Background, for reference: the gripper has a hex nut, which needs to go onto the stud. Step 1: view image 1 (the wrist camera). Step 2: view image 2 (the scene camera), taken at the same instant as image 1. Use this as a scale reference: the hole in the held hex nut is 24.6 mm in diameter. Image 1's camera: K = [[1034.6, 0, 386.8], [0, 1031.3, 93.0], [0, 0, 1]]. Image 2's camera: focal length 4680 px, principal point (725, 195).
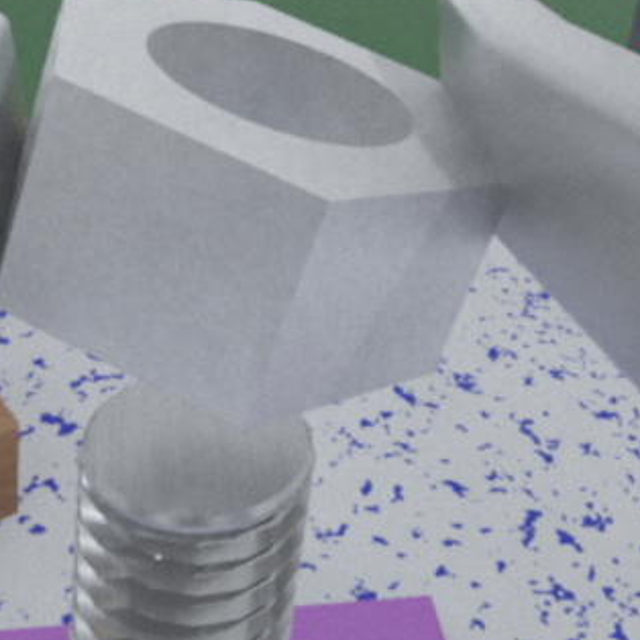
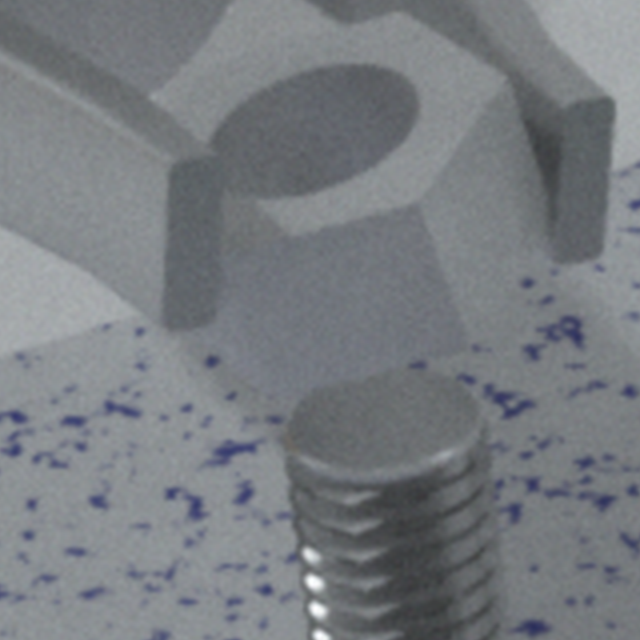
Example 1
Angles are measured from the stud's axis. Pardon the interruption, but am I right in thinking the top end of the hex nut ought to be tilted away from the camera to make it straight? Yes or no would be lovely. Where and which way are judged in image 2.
Yes

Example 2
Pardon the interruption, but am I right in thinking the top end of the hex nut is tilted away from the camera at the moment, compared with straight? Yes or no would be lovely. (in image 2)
No

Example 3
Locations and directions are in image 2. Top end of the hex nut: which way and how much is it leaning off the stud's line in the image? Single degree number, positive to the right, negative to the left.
-11°

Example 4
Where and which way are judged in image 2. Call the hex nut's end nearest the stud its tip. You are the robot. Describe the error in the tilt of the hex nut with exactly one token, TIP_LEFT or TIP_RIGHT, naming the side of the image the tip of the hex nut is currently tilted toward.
TIP_RIGHT
